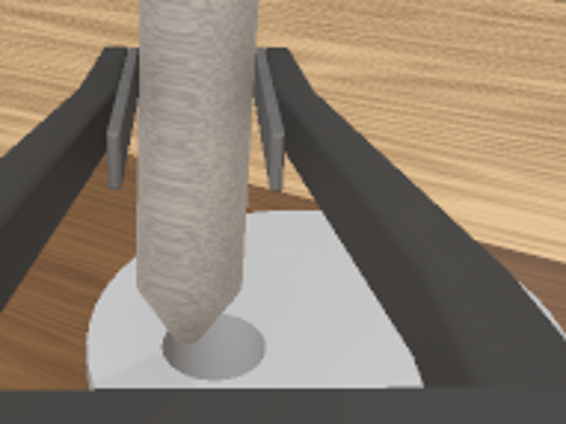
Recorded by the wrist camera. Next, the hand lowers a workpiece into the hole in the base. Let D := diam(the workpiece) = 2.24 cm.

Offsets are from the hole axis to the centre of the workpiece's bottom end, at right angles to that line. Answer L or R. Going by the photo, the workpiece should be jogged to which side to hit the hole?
R

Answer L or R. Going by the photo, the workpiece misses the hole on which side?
L

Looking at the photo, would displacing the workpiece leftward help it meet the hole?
No
